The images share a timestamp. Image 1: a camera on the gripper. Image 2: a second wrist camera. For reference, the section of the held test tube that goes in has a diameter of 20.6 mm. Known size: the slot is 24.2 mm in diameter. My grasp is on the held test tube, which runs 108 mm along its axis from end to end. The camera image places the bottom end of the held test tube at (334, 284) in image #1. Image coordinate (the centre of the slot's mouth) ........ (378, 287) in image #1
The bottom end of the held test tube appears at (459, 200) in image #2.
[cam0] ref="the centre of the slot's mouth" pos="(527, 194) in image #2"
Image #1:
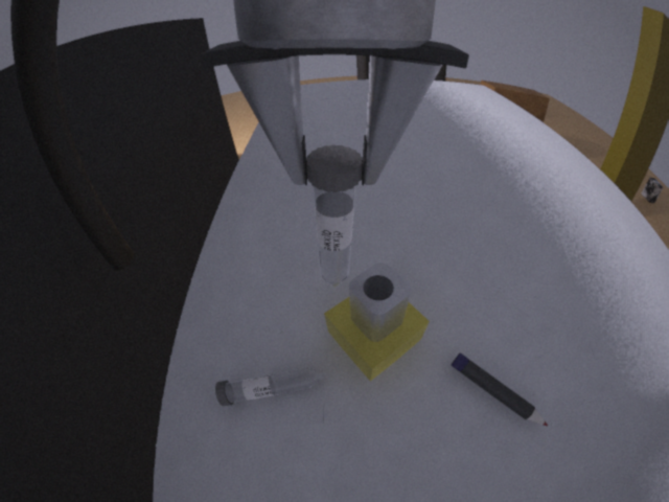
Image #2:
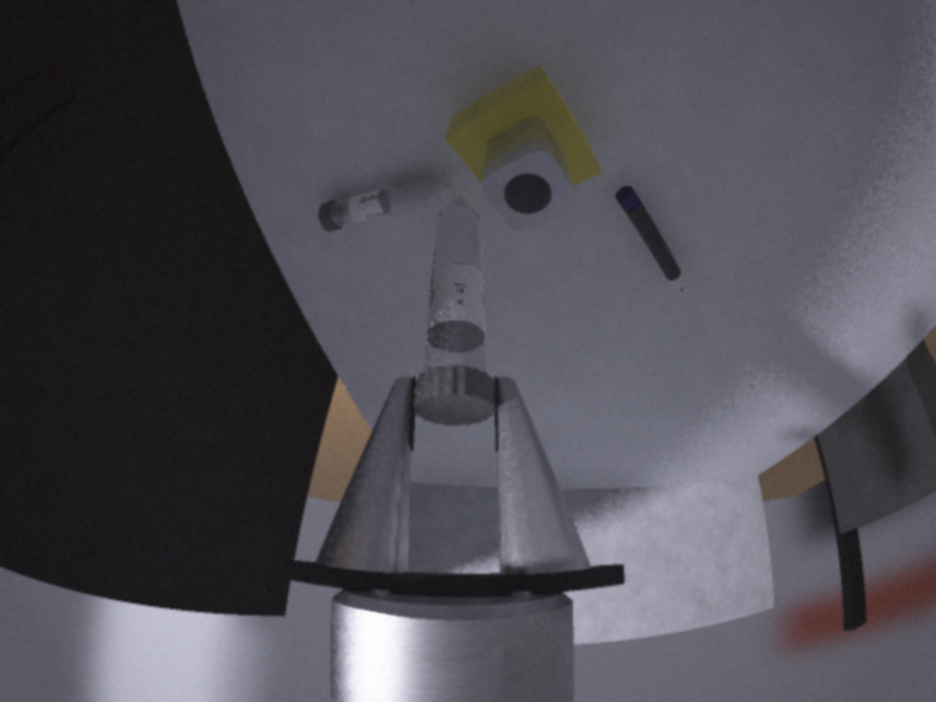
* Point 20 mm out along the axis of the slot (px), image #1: (379, 271)
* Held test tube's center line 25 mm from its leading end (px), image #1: (334, 264)
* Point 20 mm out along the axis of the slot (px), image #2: (529, 216)
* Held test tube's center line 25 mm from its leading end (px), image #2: (458, 233)
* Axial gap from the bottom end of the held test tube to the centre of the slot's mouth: 8.5 mm
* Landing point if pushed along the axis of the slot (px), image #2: (460, 191)
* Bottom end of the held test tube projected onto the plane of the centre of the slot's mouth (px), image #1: (335, 290)
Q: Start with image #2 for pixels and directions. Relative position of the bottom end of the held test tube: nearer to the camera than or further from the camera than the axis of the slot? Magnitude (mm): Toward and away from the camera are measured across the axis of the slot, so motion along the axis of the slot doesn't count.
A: Further, 0.5 mm
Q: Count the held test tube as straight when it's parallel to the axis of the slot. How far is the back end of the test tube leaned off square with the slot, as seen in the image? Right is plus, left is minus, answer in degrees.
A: 4.3°
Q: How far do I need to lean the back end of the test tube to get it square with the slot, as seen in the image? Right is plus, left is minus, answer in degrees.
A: -4.3°
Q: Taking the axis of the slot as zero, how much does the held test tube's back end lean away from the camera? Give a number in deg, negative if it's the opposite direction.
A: 4.3
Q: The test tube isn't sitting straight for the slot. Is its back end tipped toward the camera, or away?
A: Away
